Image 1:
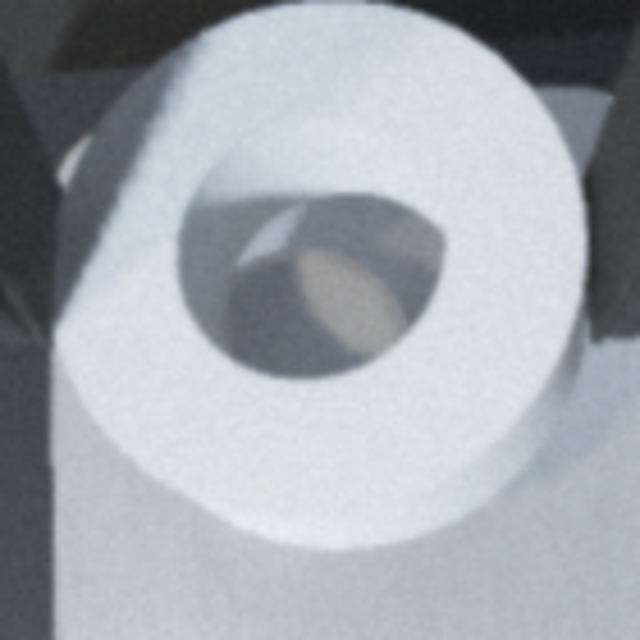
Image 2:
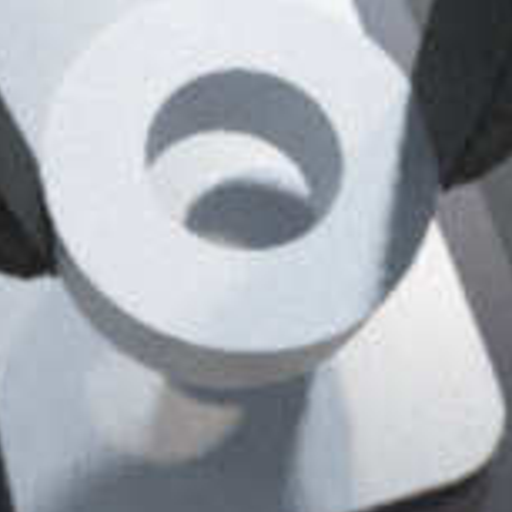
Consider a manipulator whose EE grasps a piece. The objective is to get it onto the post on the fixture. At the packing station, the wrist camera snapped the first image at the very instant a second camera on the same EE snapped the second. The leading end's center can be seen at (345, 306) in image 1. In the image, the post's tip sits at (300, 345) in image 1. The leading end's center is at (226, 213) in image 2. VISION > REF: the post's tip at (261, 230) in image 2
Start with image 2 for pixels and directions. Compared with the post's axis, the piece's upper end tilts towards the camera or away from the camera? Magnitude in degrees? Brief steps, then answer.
Leading end at (226, 213)
10 mm back along its center line: (236, 183)
If it were straight, that would be at (223, 188)
The difference has a component of 4.4 px away from the camera
At about 7.51 px/mm, that's 4.4 / 7.51 = 0.6 mm
Its upper end leans asin(0.6 / 10) = 3° that way, so its leading end points towards the camera
Answer: Away, 3°

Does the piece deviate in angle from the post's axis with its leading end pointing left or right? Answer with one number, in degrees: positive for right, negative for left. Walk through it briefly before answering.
Leading end at (226, 213)
10 mm back along its center line: (236, 183)
If it were straight, that would be at (223, 188)
The difference has a component of 12.8 px right
At about 7.98 px/mm, that's 12.8 / 7.98 = 1.6 mm
Its upper end leans asin(1.6 / 10) = 9° that way, so its leading end points left
Answer: -9

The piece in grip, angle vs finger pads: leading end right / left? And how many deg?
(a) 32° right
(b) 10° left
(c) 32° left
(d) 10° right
b

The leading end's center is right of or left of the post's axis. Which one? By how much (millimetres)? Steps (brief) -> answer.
Leading end at (226, 213), post at (261, 230)
Gap along the axis ≈ 12.1 mm
Pushed straight on, it lands at (229, 239)
Its miss has a component of 33.0 px left
Scale that way ≈ 6.92 px/mm
Offset = 33.0 / 6.92 = 4.8 mm
Answer: Left, 4.8 mm

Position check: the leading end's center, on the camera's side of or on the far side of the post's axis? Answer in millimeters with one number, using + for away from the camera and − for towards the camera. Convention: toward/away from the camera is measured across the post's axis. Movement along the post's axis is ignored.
-1.1

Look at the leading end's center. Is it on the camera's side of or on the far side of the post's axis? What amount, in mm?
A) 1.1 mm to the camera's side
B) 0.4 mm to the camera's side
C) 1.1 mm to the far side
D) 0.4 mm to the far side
A
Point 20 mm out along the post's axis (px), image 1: (292, 282)
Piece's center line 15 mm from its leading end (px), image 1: (316, 258)
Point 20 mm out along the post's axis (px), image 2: (261, 183)
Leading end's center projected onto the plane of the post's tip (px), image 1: (346, 342)
